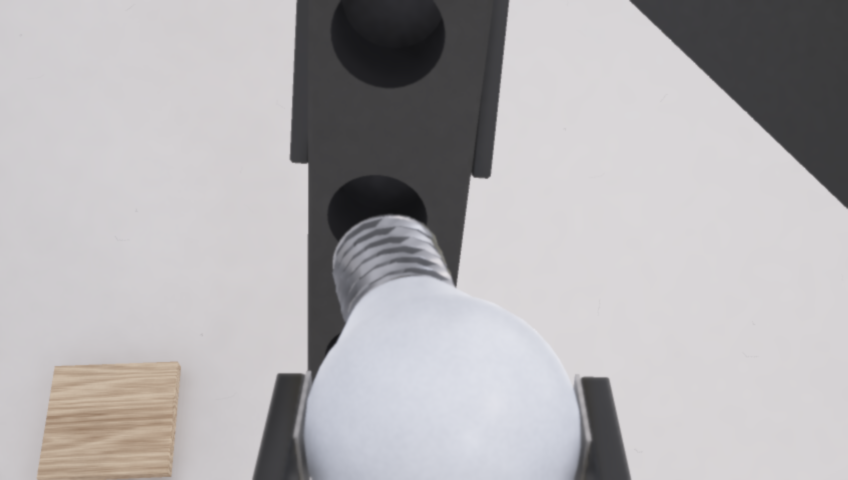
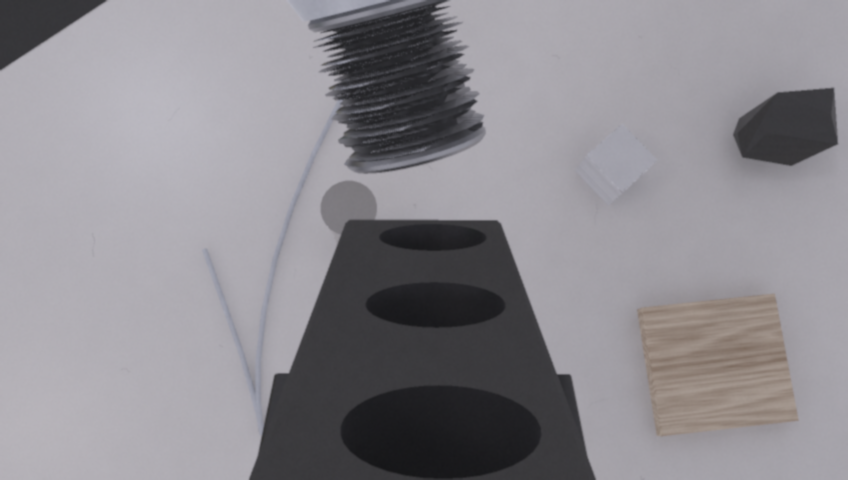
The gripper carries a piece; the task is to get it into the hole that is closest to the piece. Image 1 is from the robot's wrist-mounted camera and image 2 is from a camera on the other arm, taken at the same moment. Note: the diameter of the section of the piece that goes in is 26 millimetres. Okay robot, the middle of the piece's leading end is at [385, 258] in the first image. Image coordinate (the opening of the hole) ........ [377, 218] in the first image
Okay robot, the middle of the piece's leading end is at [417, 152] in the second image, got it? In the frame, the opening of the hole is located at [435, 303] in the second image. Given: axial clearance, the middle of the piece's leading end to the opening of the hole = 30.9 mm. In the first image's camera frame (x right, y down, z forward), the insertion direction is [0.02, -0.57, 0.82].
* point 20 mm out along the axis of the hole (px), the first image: [371, 261]
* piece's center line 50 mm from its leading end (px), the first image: [433, 405]
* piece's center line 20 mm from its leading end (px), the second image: [388, 38]
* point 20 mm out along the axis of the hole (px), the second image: [436, 202]
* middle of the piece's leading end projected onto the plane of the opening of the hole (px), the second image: [417, 319]
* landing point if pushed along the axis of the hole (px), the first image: [392, 190]
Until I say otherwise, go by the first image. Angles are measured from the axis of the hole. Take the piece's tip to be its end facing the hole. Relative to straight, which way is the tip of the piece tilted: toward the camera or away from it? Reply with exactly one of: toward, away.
away
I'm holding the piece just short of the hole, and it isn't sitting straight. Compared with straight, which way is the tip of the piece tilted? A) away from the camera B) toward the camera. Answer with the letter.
A
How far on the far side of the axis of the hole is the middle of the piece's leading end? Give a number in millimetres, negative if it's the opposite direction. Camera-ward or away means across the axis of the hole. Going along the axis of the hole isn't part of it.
-9.4
